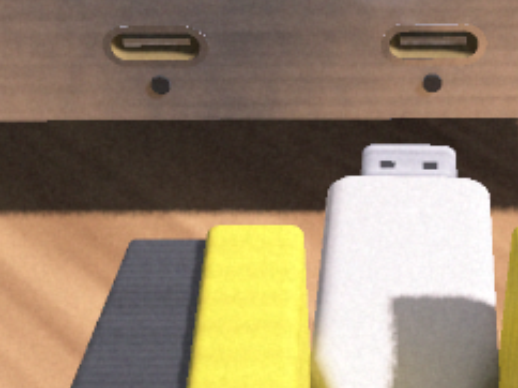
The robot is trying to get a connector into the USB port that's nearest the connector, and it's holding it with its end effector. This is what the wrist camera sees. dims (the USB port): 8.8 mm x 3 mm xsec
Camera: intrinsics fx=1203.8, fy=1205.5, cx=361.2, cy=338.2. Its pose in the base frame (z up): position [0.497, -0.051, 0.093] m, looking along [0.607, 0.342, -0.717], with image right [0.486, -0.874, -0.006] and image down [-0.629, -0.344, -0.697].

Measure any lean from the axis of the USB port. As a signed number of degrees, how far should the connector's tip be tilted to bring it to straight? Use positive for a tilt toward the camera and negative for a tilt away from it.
+2°

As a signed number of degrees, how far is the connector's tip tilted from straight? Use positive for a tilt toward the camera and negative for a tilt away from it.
-2°

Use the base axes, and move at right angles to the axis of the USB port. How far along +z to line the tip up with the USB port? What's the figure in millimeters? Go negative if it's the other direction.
0.1

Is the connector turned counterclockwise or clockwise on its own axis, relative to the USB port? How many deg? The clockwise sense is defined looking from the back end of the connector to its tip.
0°

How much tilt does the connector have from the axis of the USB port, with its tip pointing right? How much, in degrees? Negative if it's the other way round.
2

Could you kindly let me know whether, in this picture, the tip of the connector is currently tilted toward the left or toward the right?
The tip is tilted toward the right.

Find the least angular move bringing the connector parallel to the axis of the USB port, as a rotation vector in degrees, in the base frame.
[1, -2, 3]

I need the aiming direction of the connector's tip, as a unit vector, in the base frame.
[0.89, 0.45, -0.04]

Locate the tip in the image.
(409, 155)

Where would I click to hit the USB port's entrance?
(433, 44)

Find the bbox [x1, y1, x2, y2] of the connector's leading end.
[362, 142, 455, 167]

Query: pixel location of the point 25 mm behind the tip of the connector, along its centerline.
(404, 352)

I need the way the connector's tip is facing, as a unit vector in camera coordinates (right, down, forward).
[0.04, -0.69, 0.72]

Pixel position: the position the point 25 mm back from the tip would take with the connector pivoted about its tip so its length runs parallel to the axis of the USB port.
(419, 361)

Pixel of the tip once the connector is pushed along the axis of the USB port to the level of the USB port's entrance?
(403, 45)

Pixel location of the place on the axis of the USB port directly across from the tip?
(442, 154)

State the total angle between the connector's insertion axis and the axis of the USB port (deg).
3°
